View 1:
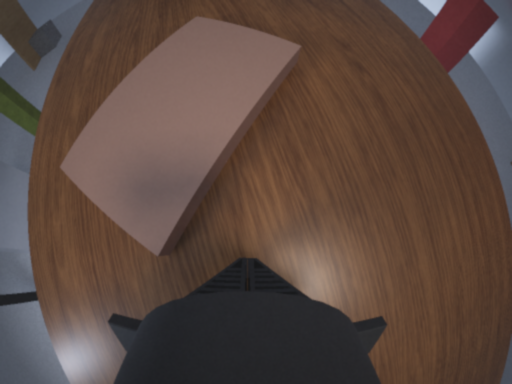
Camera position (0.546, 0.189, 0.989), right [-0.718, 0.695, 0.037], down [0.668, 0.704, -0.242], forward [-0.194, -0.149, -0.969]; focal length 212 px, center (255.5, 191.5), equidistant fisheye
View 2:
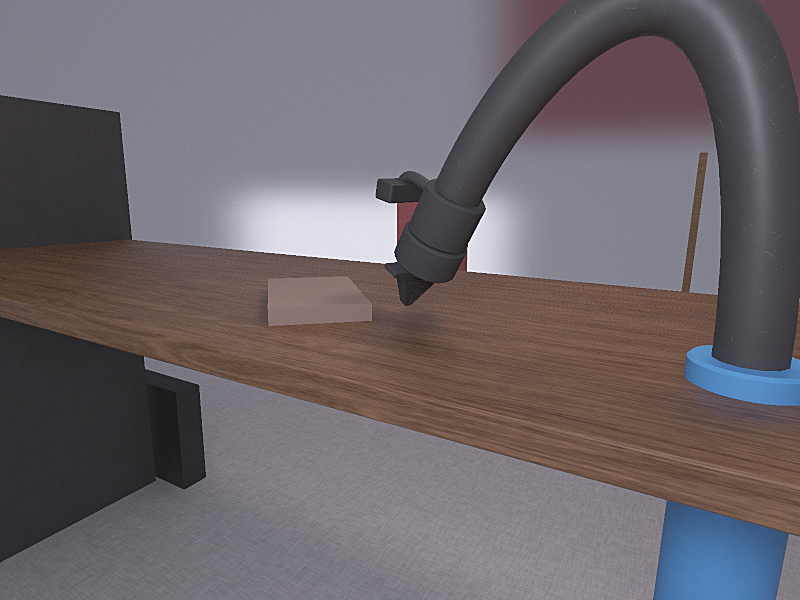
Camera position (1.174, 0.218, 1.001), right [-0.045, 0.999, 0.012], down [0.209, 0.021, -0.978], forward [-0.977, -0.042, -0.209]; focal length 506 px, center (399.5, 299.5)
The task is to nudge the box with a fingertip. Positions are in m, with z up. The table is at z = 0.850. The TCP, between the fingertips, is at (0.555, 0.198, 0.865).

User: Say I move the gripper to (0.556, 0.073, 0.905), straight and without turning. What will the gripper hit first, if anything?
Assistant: Nothing

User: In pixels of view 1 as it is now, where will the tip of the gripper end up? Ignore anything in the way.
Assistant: (104, 100)

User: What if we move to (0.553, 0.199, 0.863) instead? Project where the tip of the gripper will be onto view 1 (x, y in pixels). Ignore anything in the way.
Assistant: (251, 263)

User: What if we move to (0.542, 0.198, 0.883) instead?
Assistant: (266, 251)

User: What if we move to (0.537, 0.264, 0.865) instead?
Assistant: (341, 313)

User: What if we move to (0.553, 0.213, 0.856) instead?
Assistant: (267, 277)

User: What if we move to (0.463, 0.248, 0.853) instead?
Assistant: (383, 217)
